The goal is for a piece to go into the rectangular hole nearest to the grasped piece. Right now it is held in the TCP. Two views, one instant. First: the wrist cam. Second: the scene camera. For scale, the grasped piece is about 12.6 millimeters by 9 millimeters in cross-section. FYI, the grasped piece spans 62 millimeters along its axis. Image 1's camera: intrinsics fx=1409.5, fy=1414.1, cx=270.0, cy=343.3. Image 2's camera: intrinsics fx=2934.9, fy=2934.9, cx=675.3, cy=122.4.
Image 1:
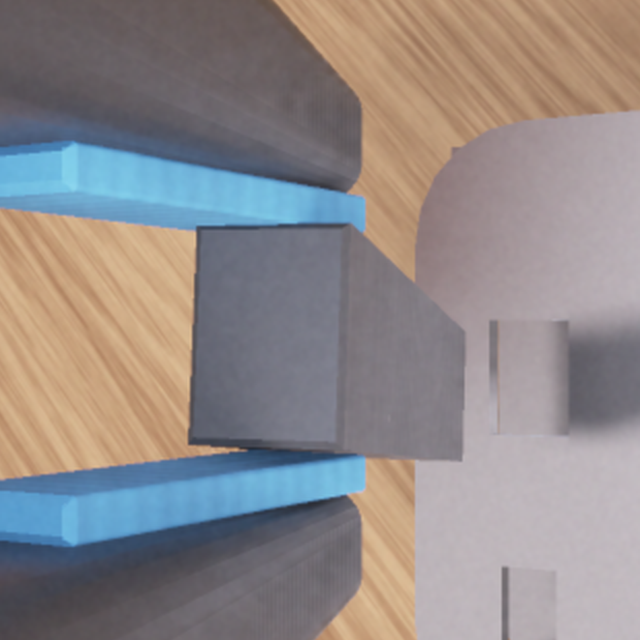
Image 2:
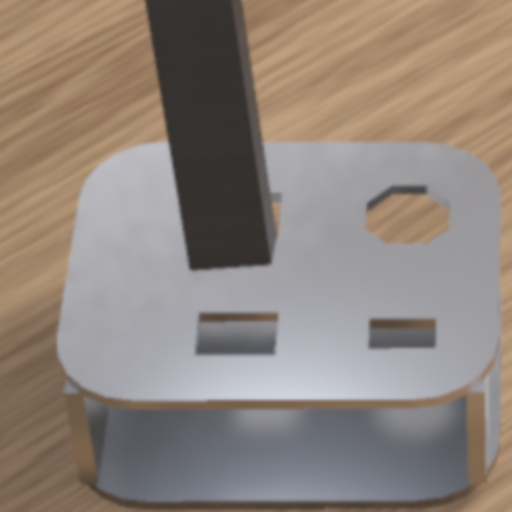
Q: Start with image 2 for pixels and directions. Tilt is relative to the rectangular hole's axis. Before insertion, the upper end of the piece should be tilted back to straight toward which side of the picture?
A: Right

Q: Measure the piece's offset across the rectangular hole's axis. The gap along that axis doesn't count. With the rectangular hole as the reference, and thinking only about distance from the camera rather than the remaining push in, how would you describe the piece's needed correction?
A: Further from the camera

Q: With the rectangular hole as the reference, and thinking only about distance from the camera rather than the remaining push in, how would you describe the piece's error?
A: Closer to the camera than the target

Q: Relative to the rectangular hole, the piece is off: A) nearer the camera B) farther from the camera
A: A

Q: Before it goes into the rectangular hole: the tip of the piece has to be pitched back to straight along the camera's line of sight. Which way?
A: Away from the lens

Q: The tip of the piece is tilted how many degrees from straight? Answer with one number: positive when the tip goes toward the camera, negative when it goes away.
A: +18°

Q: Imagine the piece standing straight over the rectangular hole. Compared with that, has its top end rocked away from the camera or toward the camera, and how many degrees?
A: Away from the camera, 18 degrees.

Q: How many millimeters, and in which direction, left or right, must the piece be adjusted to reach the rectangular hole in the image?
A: 0.9 mm, left
